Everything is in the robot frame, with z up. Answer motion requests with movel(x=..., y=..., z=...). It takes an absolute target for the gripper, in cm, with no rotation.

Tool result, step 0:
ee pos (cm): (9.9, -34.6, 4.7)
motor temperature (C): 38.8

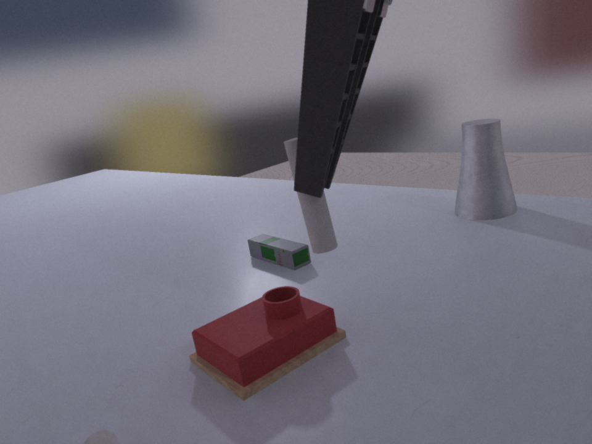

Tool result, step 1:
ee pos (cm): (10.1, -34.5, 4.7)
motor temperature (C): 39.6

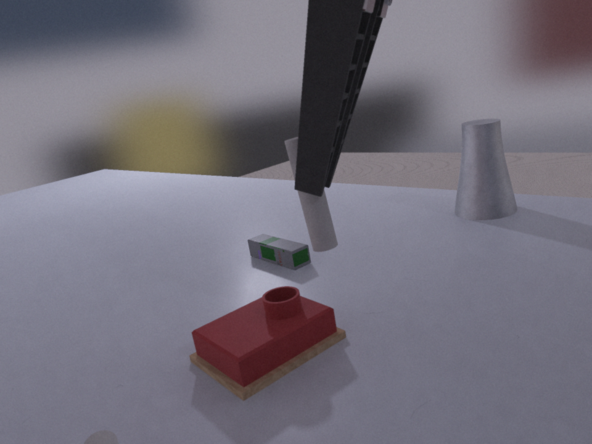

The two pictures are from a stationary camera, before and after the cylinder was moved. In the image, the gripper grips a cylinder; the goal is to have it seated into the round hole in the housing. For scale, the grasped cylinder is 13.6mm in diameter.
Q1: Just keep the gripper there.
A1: movel(x=10.1, y=-34.5, z=4.7)
